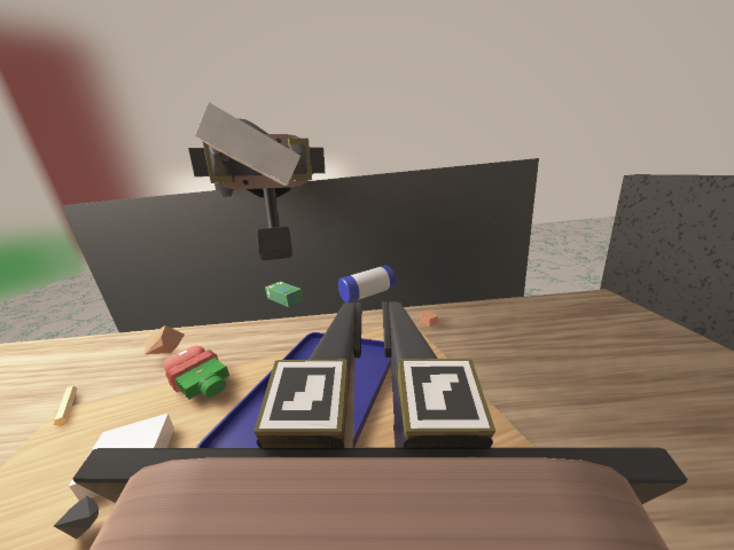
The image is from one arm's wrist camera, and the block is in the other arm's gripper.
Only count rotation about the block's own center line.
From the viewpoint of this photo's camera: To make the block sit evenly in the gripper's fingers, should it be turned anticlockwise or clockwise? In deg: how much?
31 deg anticlockwise

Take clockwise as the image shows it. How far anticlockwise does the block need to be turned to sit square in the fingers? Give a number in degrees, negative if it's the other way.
31

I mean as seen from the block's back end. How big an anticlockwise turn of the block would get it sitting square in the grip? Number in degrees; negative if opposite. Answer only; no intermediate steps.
-31

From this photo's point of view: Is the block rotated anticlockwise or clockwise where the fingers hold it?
Clockwise
